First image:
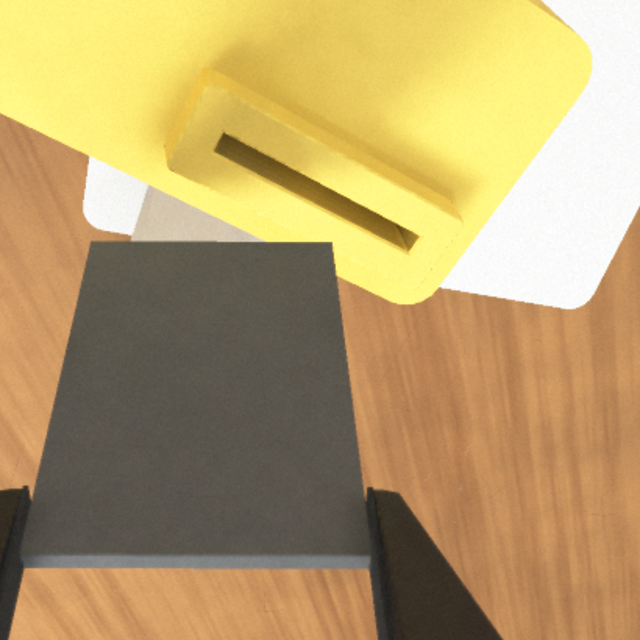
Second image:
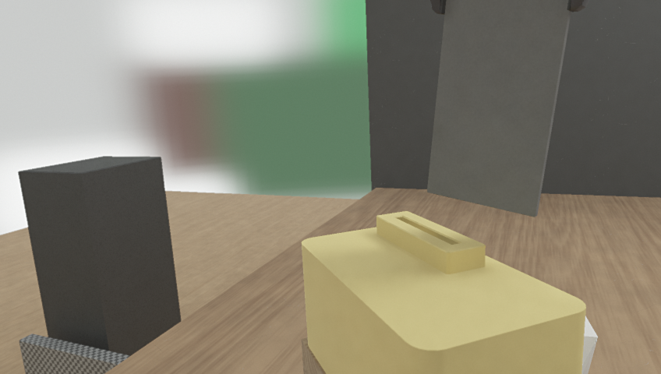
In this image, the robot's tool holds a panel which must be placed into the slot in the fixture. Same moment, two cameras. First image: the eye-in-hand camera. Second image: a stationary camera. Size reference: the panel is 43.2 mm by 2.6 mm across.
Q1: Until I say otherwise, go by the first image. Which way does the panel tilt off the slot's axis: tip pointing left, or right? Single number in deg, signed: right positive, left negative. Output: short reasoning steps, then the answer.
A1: Tip at [211, 247]
50 mm back along its center line: [203, 417]
If it were straight, that would be at [241, 413]
The difference has a component of 37.9 px left
At about 6.91 px/mm, that's 37.9 / 6.91 = 5.5 mm
Its tail end leans asin(5.5 / 50) = 6° that way, so its tip points right
So: +6
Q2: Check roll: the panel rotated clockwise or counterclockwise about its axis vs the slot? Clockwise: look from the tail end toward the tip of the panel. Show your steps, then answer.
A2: Across its tip, its midline runs from [91, 246] to [331, 248]
Matched to the slot, that would run from [101, 190] to [313, 300]
So it's rolled about 29° counterclockwise
So: Counterclockwise
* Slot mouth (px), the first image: [321, 196]
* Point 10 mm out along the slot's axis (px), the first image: [330, 220]
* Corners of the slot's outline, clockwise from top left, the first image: [223, 133], [420, 237], [409, 253], [213, 152]
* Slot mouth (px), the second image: [424, 228]
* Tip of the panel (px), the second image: [478, 203]
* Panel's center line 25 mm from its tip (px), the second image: [486, 139]
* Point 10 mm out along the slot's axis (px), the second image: [424, 205]
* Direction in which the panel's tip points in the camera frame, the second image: [-0.04, 0.96, 0.26]
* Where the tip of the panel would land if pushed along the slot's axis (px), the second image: [477, 234]
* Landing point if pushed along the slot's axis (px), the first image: [206, 215]
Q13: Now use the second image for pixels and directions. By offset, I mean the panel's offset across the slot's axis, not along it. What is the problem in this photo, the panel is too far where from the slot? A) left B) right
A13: B
